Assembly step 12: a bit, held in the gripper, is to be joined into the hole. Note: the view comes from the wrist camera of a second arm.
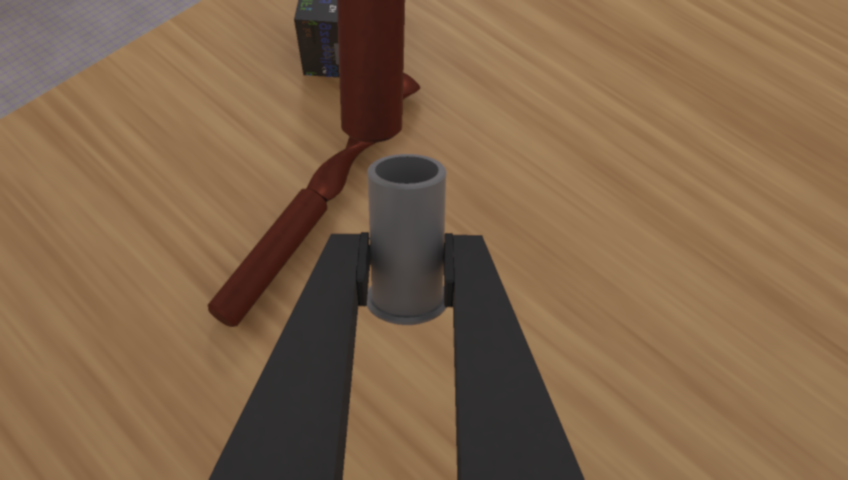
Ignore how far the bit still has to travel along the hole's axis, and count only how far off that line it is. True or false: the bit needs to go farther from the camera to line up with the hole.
True
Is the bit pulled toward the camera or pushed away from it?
pulled
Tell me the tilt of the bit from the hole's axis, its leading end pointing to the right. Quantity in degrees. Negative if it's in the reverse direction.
-1
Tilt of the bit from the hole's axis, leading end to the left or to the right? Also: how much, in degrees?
left, 1 degree
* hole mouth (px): (406, 169)
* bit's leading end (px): (371, 131)
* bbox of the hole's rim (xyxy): [375, 156, 438, 183]
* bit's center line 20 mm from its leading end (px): (371, 30)
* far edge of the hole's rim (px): (406, 156)
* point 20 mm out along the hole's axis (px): (406, 75)
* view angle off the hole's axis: 65 degrees
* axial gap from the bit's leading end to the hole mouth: 9.7 mm
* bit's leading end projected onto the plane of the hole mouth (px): (373, 176)
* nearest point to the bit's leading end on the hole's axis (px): (406, 125)
